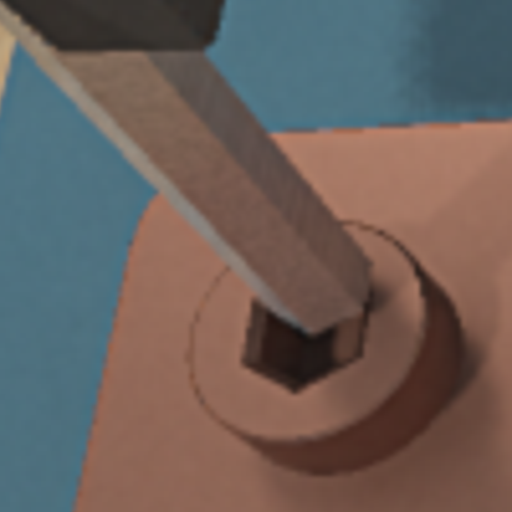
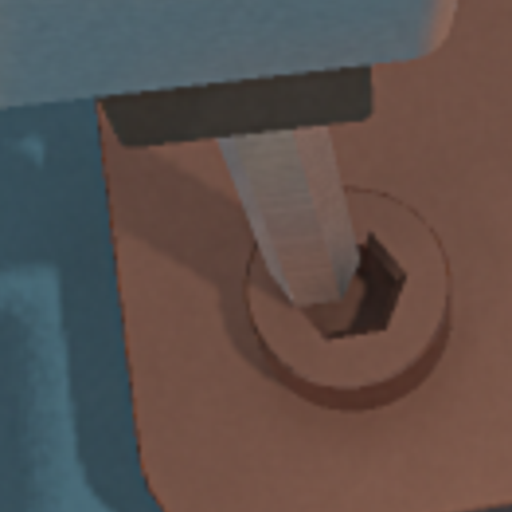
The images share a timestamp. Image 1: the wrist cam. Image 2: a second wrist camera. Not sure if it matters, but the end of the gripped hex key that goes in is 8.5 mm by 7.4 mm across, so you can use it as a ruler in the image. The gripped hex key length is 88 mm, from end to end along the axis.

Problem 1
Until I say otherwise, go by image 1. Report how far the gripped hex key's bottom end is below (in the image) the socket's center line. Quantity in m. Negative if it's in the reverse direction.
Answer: -0.0028
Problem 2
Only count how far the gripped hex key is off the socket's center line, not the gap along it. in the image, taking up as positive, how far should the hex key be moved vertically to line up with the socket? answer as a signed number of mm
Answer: -2.8 mm
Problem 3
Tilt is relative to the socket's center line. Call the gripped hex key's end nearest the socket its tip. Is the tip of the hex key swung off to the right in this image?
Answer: No.
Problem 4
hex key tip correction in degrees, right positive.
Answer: 2
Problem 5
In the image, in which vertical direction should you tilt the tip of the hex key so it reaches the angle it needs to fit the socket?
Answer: Up
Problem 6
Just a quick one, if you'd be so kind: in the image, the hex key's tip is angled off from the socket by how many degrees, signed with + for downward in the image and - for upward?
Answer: +2°
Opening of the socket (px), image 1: [307, 327]
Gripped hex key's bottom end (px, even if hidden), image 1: [325, 289]
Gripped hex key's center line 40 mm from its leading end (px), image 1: [148, 87]
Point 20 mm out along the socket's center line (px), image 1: [214, 246]
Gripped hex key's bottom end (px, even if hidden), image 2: [315, 267]
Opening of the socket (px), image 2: [347, 284]
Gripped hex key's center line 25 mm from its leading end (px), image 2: [283, 167]
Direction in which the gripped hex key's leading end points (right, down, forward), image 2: [0.05, 0.33, 0.94]
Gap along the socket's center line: 0.0017 m
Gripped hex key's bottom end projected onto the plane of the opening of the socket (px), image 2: [316, 273]
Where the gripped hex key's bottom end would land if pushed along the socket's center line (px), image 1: [332, 295]
